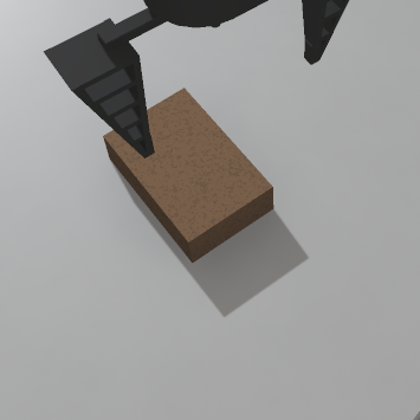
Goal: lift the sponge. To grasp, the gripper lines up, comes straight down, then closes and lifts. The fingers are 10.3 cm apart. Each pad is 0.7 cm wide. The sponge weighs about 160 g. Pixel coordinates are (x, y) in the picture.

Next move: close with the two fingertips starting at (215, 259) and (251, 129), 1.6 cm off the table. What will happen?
It slips out as the fingers close.
